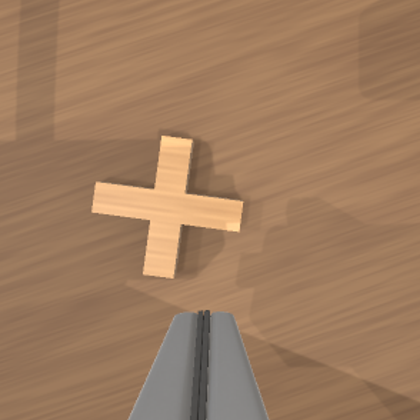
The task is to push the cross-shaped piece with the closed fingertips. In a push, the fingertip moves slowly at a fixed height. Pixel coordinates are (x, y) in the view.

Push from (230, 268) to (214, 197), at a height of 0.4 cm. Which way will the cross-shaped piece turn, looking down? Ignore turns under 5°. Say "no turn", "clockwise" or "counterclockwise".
counterclockwise
